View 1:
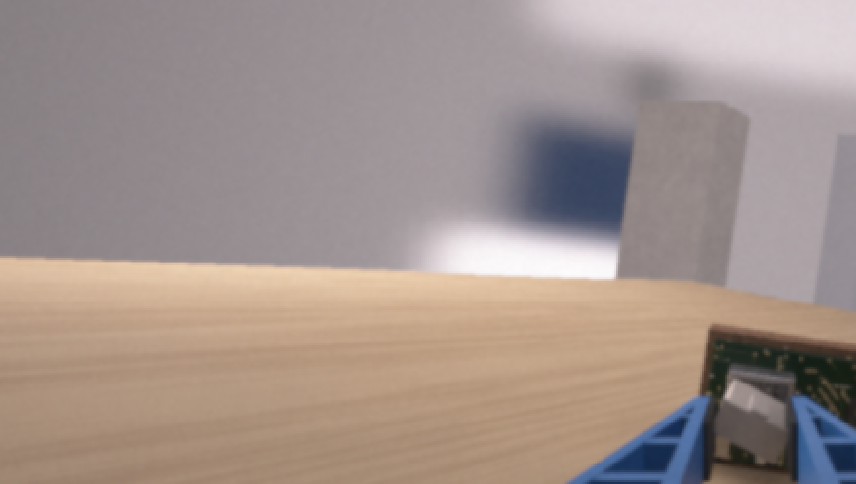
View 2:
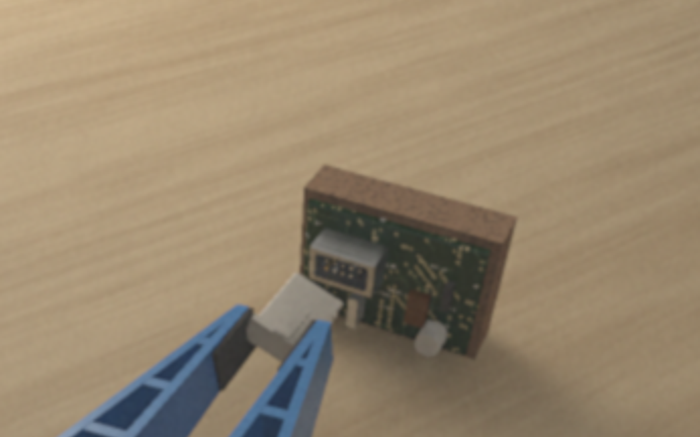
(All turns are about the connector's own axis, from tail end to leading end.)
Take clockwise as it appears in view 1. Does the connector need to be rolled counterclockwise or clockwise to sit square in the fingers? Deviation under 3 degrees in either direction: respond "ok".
Counterclockwise
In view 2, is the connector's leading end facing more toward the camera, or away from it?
Away
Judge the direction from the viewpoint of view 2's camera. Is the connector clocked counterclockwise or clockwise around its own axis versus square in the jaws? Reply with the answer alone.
Clockwise
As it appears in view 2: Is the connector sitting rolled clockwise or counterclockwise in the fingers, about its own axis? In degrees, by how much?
Clockwise, 27 degrees
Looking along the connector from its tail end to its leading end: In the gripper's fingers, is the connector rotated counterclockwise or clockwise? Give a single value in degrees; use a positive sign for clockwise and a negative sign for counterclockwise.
+27
